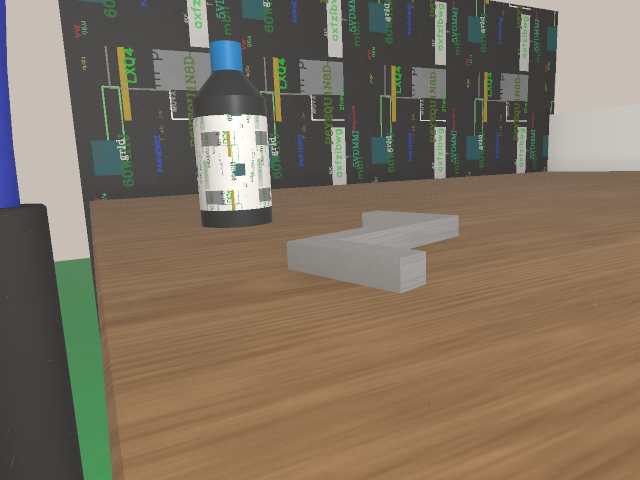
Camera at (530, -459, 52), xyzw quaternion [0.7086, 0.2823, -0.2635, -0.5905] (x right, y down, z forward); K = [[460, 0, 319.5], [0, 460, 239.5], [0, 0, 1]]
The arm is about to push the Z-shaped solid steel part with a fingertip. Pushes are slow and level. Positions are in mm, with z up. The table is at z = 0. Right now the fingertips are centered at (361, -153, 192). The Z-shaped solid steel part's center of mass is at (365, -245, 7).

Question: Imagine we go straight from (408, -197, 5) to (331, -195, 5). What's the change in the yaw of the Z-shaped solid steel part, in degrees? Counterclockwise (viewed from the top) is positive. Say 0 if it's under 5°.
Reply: 31
